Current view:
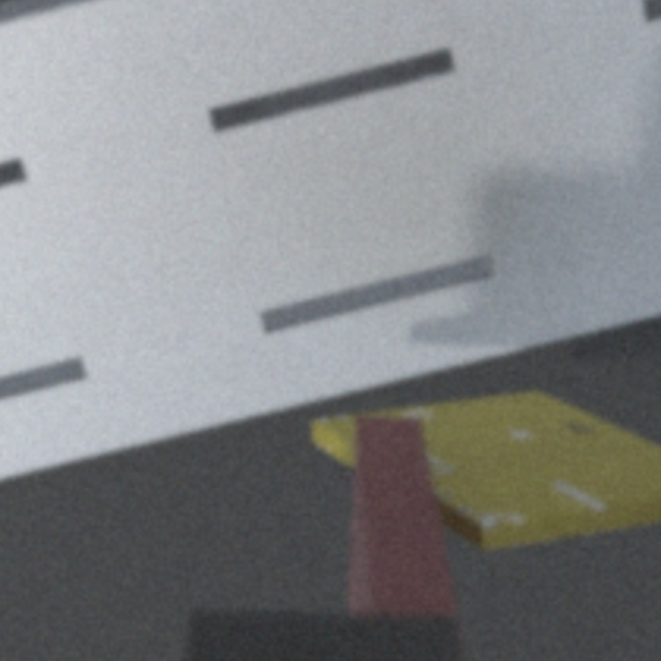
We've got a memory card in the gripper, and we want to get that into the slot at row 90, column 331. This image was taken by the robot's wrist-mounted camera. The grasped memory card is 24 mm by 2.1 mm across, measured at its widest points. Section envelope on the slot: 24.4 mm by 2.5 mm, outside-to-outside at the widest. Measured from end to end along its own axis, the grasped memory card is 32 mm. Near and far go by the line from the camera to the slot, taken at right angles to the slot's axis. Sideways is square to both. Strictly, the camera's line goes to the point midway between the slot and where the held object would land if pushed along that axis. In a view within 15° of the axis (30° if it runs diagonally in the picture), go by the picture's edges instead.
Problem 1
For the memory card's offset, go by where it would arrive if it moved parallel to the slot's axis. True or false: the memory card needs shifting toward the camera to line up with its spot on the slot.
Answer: True
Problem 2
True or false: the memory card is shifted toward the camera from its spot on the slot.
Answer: False
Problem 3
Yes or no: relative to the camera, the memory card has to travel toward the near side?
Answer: Yes
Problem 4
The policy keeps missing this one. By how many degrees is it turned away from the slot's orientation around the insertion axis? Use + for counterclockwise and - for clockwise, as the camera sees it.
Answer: -14°
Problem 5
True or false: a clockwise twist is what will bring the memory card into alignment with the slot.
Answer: False
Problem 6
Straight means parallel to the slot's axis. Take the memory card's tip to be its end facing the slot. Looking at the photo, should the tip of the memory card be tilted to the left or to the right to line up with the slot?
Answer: To the right.
